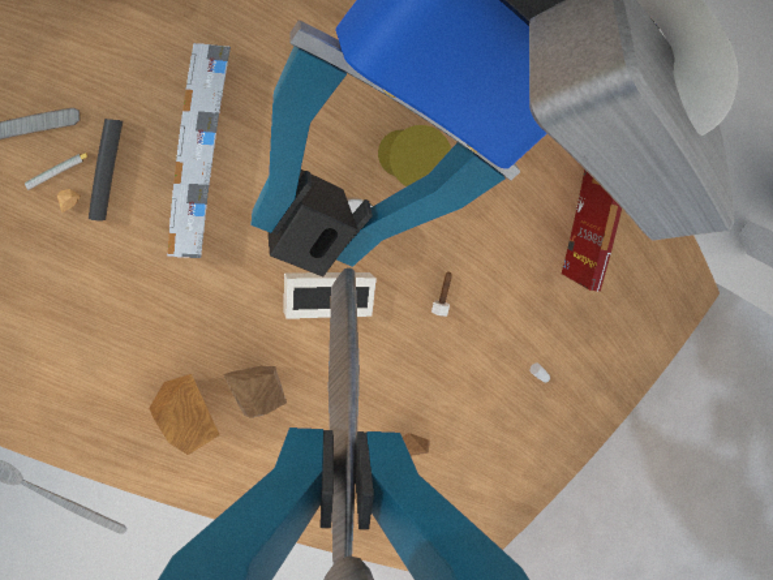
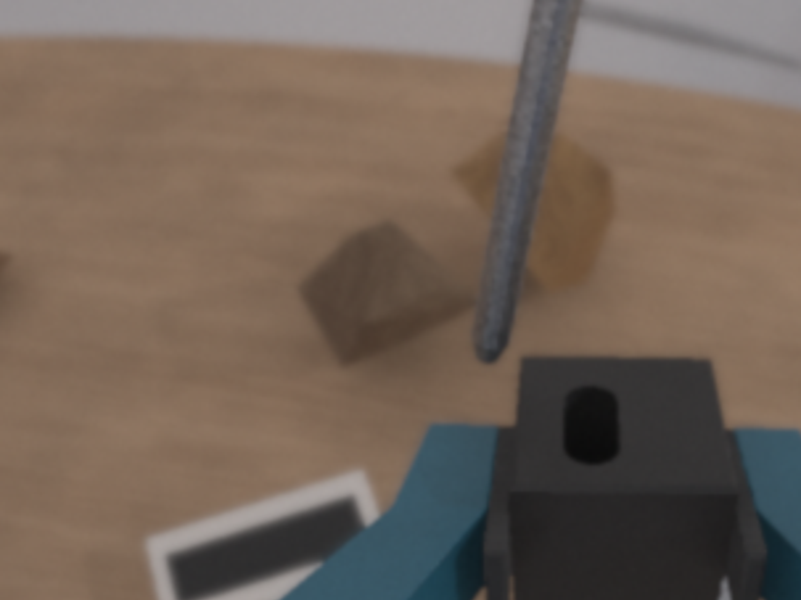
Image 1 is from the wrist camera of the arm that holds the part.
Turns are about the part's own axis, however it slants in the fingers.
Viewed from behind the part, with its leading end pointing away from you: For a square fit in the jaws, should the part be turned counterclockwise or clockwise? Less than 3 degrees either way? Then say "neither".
Counterclockwise
